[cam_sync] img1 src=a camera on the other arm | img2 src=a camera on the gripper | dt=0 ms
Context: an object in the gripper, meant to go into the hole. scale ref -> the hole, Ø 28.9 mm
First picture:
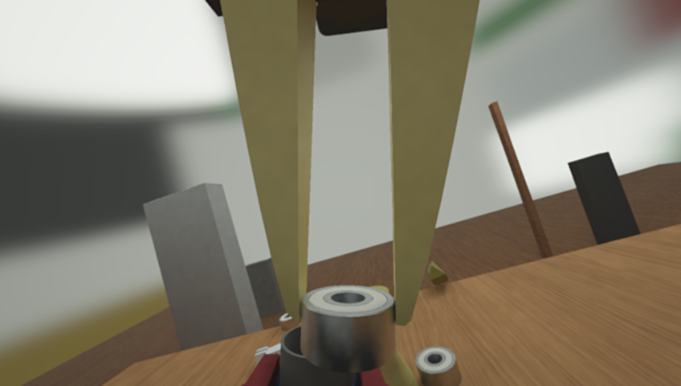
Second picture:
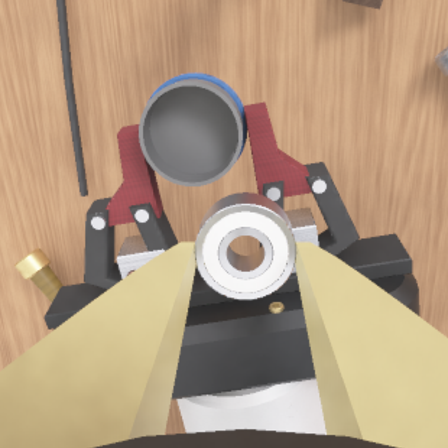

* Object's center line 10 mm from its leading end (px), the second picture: (245, 249)
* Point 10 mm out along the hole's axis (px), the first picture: (318, 312)
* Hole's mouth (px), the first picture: (318, 337)
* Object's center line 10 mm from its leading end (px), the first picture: (348, 309)
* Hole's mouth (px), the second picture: (190, 135)
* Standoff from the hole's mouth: 12 mm
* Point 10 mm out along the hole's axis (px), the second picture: (187, 140)

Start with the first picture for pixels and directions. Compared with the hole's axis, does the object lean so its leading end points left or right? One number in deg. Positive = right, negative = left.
0
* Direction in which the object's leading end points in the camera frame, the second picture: [0.00, -0.35, 0.94]
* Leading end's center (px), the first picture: (348, 343)
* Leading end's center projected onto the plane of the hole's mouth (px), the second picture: (245, 226)

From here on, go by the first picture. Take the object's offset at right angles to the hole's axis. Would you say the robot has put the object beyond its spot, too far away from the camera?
No

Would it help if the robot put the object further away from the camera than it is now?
Yes
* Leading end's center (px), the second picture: (245, 238)
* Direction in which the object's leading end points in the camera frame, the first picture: [0.00, 0.99, -0.11]

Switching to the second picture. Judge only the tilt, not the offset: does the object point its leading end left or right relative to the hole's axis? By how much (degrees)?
0°
